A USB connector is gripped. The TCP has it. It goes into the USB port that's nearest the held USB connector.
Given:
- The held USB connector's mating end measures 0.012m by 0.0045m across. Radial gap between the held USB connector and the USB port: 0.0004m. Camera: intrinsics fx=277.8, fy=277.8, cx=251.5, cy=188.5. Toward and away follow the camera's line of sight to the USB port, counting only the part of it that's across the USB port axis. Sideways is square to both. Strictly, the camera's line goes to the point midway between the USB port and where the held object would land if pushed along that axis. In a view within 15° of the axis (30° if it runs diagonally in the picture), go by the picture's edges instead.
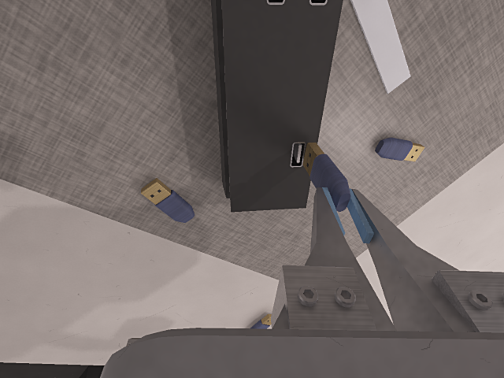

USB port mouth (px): [297, 154]
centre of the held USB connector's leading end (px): [309, 153]
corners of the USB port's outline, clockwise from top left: [293, 143], [304, 143], [301, 165], [291, 166]
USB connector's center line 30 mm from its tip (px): [336, 193]
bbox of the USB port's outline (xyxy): [291, 143, 304, 166]
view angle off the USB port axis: 34°
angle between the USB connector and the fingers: 11°
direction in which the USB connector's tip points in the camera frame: [-0.20, -0.61, 0.76]
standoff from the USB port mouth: 3 mm
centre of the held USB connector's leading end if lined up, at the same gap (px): [299, 157]
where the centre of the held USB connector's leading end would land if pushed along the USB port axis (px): [307, 150]
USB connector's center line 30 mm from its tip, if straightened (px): [329, 193]
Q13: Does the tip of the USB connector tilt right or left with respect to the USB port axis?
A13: left
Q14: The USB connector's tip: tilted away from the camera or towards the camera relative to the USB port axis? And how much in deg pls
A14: towards, 4°
